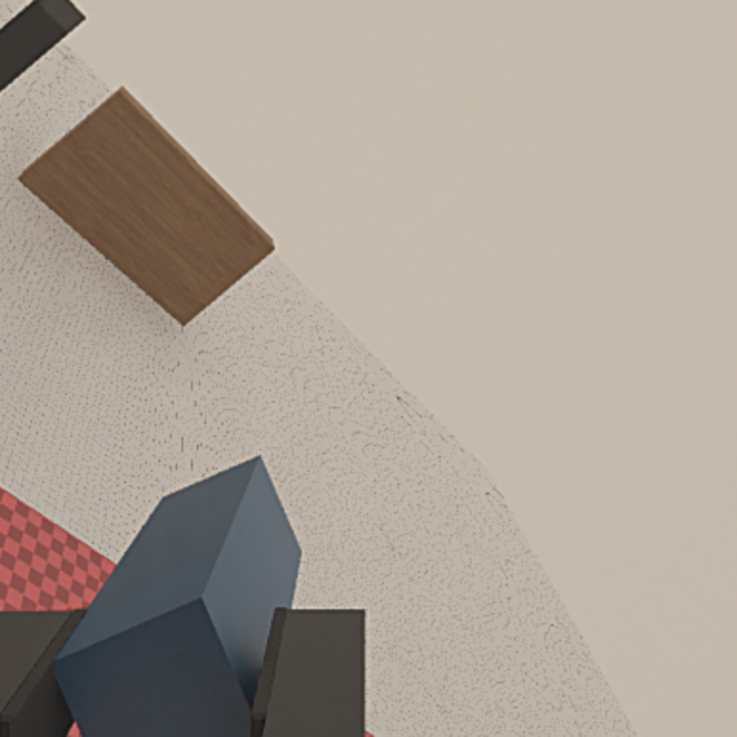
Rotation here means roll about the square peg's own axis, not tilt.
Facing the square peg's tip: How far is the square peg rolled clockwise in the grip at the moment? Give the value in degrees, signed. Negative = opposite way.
23

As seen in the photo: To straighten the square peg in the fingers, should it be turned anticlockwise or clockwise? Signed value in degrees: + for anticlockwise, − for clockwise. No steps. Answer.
-23

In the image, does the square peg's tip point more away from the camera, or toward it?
Away

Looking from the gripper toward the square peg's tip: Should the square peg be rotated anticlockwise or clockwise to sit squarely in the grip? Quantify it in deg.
Clockwise, 23°

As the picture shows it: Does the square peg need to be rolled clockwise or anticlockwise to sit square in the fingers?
Clockwise
